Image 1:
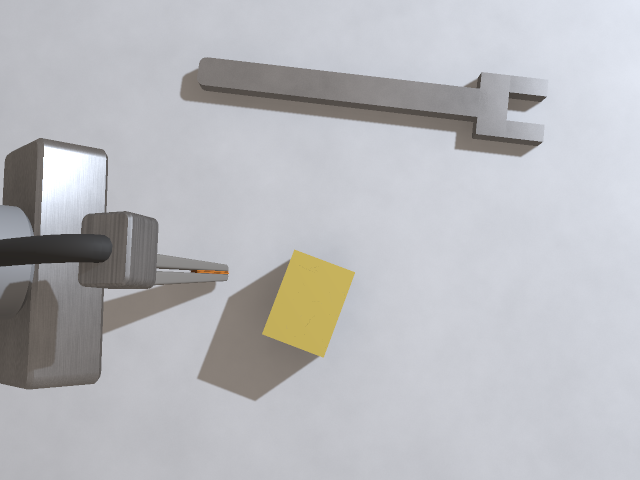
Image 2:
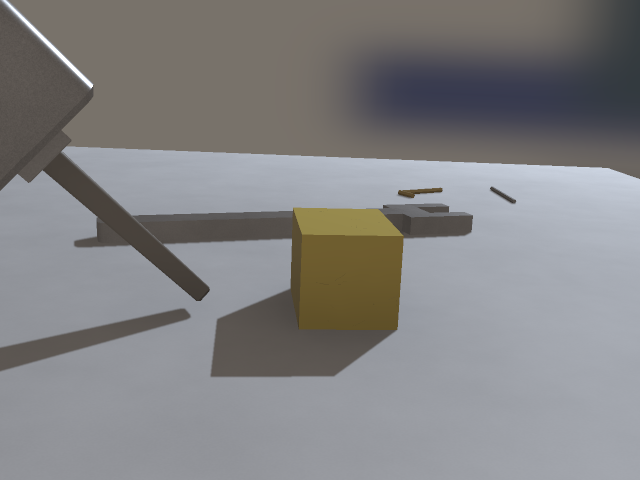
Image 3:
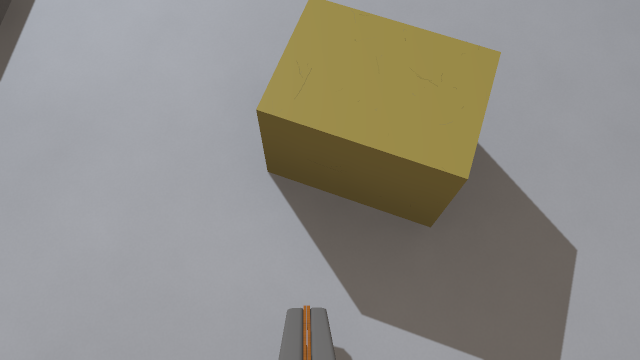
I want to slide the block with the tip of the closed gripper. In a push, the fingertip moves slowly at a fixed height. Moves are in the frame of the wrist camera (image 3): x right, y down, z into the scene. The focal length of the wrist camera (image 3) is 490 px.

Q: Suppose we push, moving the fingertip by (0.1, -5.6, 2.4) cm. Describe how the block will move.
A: It slides, and turns clockwise by about 20° (seen from above).

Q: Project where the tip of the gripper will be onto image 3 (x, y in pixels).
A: (311, 149)

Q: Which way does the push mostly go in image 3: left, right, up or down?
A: up
